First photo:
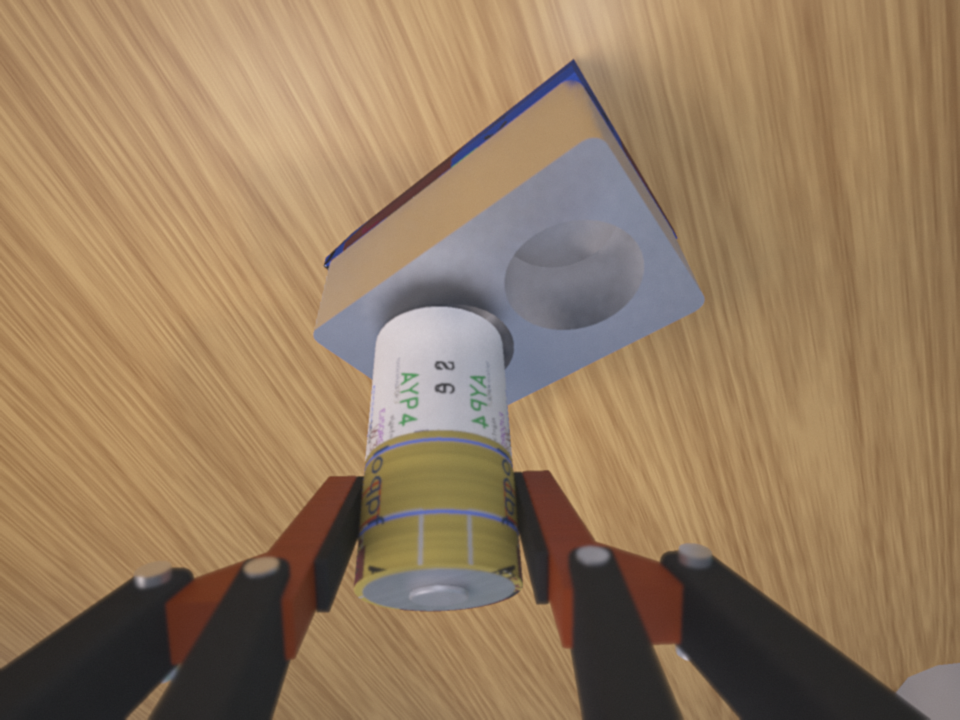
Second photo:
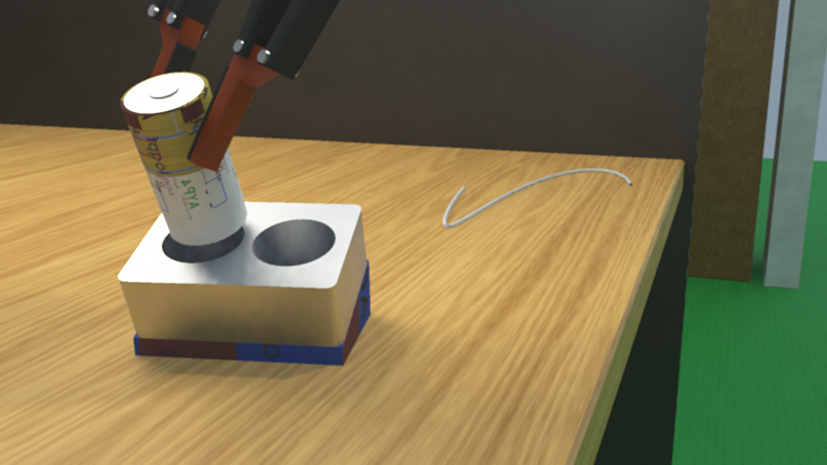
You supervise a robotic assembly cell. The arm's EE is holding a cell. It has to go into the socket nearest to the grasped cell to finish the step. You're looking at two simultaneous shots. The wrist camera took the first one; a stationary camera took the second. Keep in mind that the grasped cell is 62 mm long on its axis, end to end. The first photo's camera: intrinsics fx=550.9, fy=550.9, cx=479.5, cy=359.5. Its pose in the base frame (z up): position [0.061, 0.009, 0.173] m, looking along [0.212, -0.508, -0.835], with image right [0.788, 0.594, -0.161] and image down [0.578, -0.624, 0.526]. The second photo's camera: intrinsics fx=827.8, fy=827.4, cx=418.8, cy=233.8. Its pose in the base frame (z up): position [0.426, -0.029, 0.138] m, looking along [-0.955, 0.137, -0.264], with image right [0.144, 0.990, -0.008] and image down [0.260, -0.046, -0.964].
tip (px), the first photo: [439, 348]
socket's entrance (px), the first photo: [452, 350]
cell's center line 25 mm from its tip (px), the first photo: [439, 431]
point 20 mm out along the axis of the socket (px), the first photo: [453, 408]
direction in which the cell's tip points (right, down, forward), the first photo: [-0.04, -0.80, 0.60]
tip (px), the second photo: [208, 221]
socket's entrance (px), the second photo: [203, 239]
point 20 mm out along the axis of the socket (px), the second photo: [193, 198]
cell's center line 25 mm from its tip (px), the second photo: [191, 171]
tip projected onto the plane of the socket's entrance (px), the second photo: [210, 230]
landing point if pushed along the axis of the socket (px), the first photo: [439, 336]

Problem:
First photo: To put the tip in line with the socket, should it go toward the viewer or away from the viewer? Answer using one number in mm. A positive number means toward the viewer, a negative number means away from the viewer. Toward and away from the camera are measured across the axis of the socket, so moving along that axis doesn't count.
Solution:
-5.7

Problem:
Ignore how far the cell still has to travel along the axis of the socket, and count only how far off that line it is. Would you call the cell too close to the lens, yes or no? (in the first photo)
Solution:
Yes

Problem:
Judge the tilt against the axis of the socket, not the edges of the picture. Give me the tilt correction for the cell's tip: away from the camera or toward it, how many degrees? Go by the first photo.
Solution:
Away from the camera, 6°

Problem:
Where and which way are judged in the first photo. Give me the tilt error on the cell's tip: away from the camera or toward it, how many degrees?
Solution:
Toward the camera, 6°

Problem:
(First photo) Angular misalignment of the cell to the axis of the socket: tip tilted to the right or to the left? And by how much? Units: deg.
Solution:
0°

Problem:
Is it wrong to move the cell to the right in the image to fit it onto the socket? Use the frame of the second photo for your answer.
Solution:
Yes

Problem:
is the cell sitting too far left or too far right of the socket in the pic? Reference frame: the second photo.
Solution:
too far right
